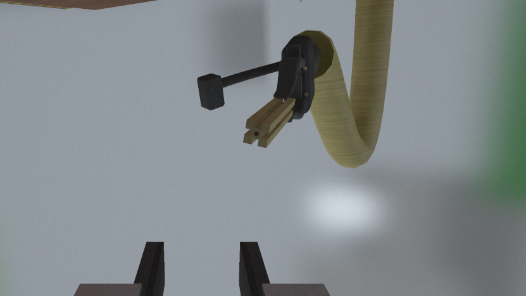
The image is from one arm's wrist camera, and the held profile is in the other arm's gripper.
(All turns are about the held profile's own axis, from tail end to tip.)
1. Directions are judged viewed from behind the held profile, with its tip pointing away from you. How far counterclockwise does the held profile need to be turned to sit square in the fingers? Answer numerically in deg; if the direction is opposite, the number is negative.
-13

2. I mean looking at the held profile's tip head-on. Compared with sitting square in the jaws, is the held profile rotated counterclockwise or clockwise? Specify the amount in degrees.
Clockwise, 13°

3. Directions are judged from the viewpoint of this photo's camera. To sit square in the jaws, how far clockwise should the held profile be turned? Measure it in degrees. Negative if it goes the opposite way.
-13
